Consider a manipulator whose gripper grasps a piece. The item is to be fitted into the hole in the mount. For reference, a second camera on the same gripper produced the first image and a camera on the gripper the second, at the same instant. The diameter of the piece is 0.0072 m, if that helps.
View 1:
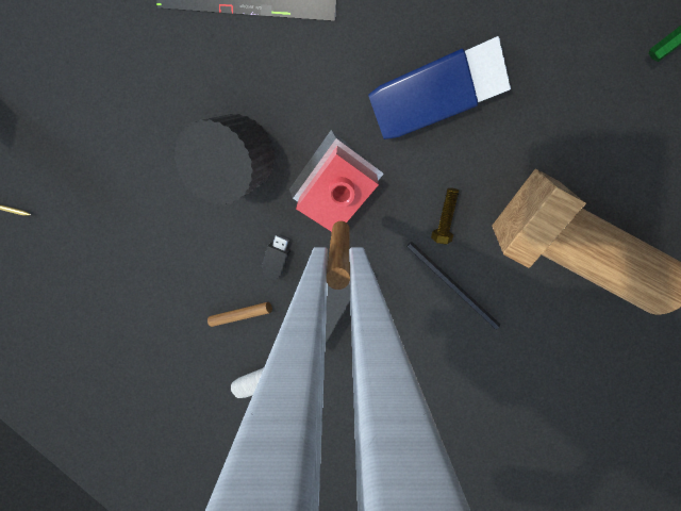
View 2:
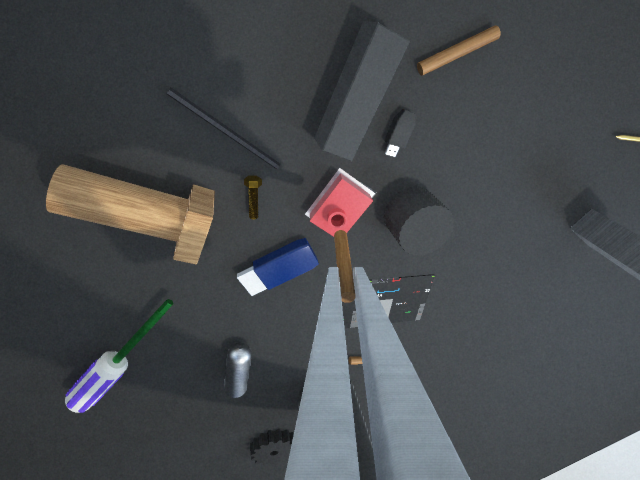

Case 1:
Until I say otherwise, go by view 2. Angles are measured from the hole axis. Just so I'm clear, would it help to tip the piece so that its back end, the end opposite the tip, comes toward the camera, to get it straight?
Yes
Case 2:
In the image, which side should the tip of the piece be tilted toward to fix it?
Left
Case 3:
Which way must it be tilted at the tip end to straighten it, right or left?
left
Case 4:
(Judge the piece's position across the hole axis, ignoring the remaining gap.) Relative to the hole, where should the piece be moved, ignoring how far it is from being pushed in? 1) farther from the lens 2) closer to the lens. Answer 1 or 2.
1
